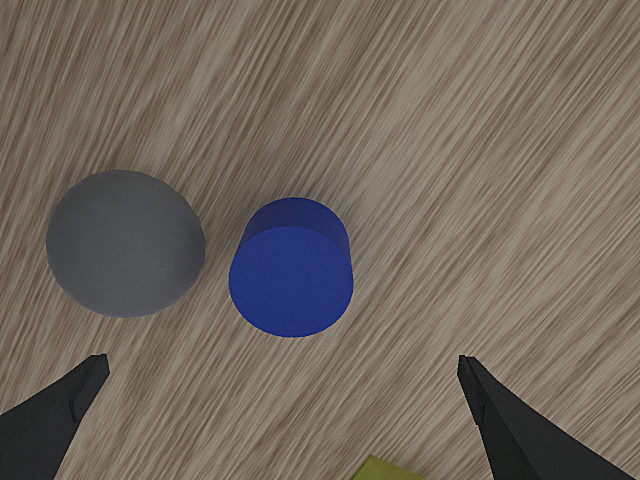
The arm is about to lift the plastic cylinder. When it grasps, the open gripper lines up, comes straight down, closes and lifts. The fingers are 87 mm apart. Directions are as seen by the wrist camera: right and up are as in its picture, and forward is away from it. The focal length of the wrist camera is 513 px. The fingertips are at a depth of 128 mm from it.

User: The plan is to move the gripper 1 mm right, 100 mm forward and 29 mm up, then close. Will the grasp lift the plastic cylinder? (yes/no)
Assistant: yes

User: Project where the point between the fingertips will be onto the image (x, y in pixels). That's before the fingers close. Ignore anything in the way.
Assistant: (300, 244)

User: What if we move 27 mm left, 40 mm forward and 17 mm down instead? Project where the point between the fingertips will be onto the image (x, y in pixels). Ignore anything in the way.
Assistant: (209, 387)

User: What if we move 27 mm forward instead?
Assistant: (289, 341)
